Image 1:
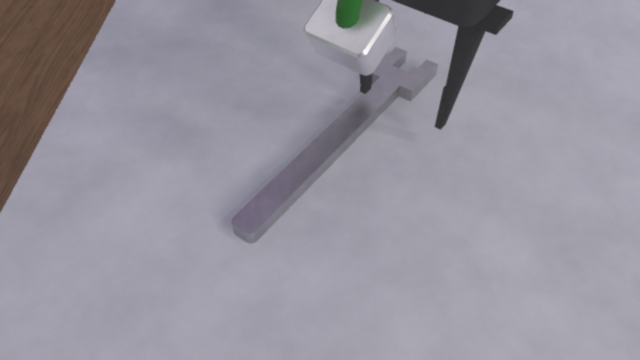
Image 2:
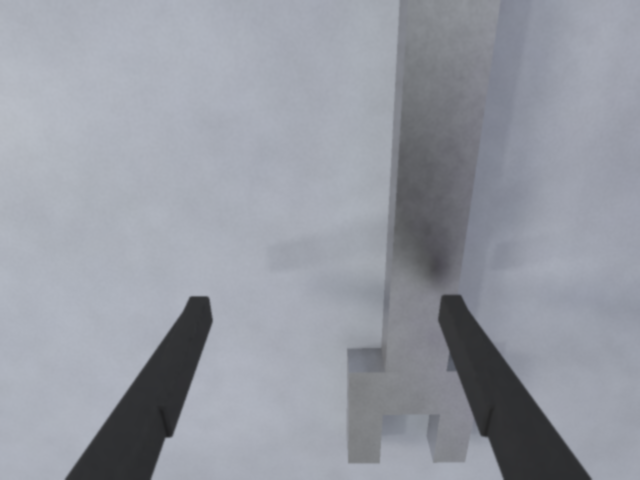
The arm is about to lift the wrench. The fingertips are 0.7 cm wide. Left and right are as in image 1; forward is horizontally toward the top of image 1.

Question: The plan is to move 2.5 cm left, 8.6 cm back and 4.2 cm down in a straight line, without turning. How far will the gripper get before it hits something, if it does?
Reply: About 2.1 cm
